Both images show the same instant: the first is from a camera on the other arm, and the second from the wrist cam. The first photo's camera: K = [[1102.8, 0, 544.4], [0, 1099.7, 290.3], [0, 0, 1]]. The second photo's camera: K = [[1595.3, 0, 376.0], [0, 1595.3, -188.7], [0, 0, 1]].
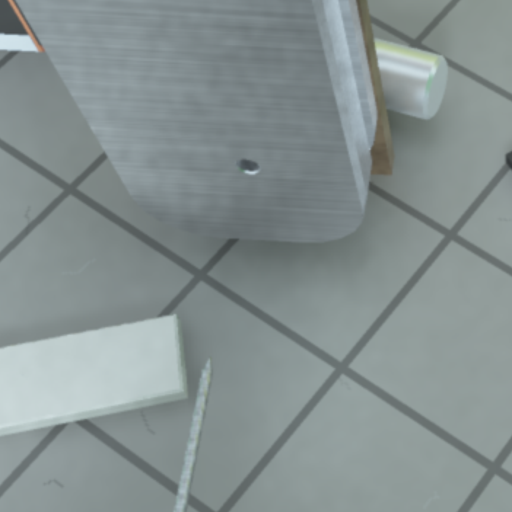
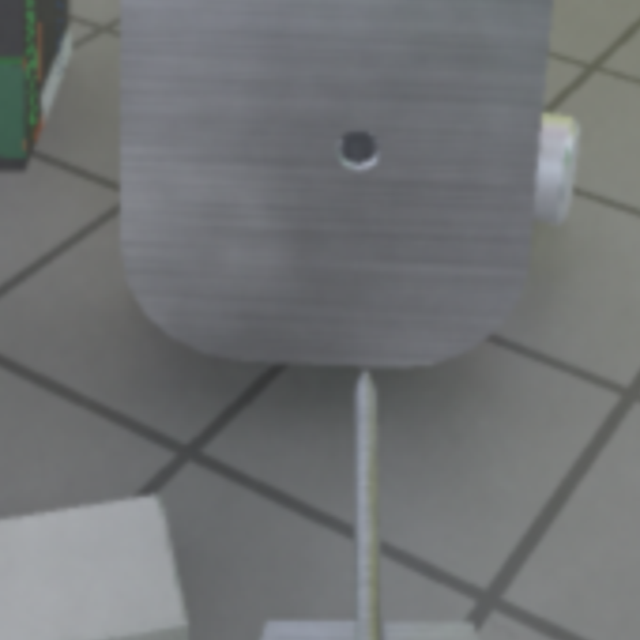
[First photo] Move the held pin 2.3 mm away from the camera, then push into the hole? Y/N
Yes. It's already straight, so go ahead.
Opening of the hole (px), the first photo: (247, 166)
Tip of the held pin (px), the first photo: (210, 357)
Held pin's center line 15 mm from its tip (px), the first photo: (195, 432)
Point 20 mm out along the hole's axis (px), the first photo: (230, 250)
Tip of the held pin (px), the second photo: (365, 371)
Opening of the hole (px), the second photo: (358, 149)
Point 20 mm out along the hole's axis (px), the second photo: (356, 243)
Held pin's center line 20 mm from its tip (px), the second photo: (366, 525)
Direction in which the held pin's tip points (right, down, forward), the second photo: [-0.01, -0.31, 0.95]
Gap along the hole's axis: 44.3 mm
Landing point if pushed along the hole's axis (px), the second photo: (368, 135)
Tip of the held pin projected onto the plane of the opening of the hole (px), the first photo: (250, 161)

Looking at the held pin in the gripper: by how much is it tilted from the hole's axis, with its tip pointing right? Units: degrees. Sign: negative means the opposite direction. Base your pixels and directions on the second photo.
-1

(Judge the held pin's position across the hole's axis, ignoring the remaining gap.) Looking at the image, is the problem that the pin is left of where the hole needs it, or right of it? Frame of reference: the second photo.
It's right of it.

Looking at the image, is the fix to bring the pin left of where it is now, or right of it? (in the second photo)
The fix is to bring it left.
